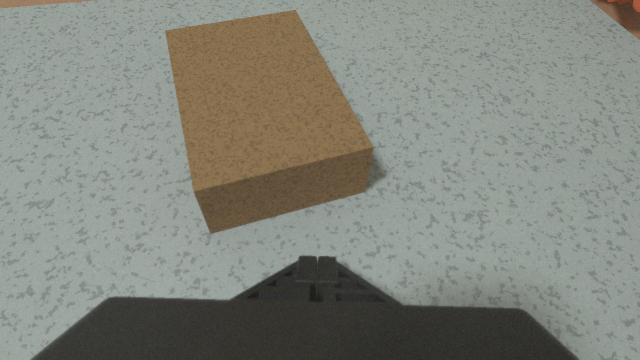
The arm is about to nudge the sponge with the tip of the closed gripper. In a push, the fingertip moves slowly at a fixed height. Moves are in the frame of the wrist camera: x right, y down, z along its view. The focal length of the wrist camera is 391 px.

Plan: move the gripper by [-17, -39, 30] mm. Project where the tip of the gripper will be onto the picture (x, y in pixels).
[278, 165]

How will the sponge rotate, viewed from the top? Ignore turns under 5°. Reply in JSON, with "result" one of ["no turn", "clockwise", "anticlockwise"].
{"result": "no turn"}
